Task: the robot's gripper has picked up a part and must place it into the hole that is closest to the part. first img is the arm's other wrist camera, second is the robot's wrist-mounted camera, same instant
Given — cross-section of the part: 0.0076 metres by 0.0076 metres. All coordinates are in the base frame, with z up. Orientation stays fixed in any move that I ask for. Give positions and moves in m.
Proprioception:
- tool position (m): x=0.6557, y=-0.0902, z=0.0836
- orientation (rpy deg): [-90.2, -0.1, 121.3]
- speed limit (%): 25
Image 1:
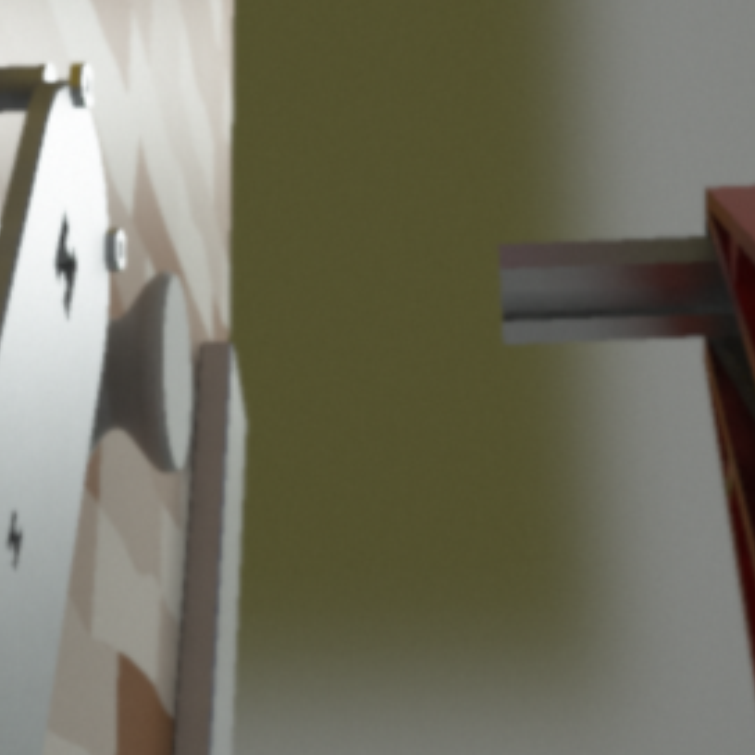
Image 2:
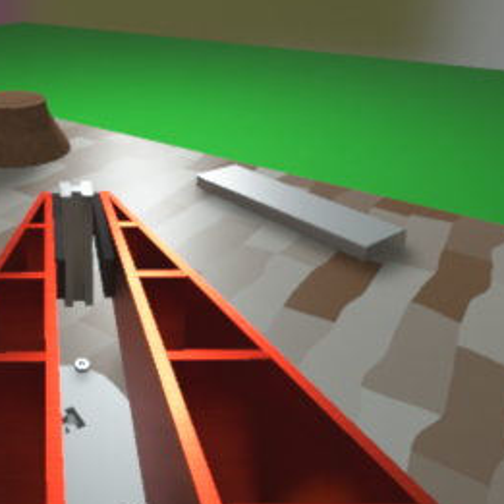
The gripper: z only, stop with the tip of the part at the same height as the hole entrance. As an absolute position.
x=0.6557, y=-0.0902, z=0.0400

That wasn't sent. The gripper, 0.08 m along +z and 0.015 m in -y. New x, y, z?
x=0.6557, y=-0.1052, z=0.1636
